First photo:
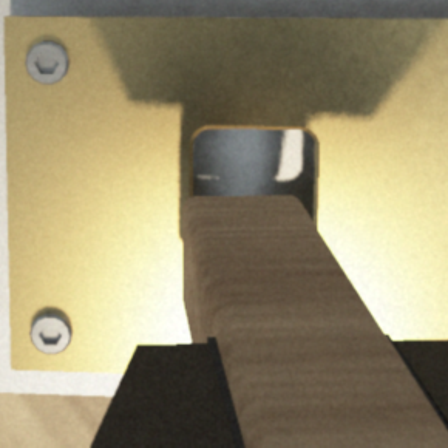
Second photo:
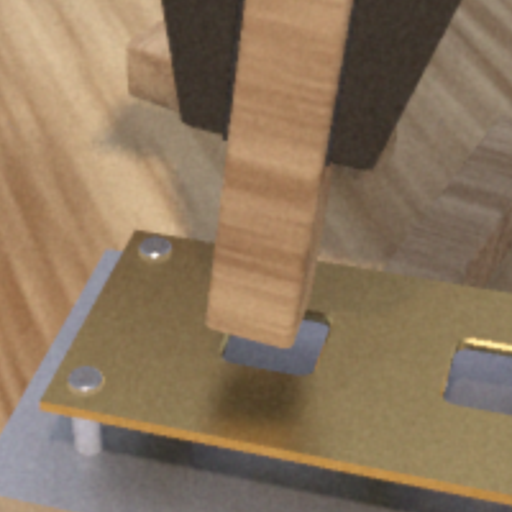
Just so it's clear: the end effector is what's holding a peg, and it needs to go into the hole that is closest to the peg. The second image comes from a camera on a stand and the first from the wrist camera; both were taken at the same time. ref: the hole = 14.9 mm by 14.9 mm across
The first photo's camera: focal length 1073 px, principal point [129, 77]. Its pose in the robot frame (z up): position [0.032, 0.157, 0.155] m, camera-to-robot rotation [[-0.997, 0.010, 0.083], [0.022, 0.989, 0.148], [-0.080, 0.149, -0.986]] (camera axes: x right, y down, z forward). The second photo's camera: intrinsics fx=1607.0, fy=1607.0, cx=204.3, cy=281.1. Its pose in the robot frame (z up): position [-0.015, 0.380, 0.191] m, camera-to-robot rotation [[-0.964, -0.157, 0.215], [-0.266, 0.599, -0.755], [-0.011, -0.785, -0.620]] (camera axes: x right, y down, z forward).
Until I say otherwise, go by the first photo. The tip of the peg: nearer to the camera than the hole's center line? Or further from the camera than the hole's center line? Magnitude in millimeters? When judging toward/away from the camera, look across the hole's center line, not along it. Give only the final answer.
4.9 mm further

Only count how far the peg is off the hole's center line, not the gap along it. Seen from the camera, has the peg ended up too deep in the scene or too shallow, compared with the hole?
Too deep

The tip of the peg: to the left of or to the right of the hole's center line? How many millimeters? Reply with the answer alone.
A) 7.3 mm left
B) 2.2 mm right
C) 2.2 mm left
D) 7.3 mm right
C

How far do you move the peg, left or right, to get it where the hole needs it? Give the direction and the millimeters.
2.2 mm right

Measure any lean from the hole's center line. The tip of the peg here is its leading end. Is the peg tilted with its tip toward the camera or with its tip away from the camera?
It's tilted 3° with its tip toward the camera.
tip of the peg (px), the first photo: [241, 253]
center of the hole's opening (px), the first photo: [253, 189]
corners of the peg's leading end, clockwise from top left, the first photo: [182, 196], [302, 195], [299, 308], [181, 310]
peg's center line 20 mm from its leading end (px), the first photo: [269, 323]
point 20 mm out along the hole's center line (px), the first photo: [260, 237]
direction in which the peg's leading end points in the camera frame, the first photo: [-0.03, -0.18, 0.98]
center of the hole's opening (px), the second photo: [276, 336]
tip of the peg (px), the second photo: [258, 309]
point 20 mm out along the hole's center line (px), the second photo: [278, 235]
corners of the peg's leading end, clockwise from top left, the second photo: [228, 270], [312, 293], [290, 350], [202, 326]
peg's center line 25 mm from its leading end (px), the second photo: [278, 181]
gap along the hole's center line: 9.3 mm
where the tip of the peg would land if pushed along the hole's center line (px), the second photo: [258, 355]
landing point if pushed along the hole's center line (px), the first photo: [239, 229]
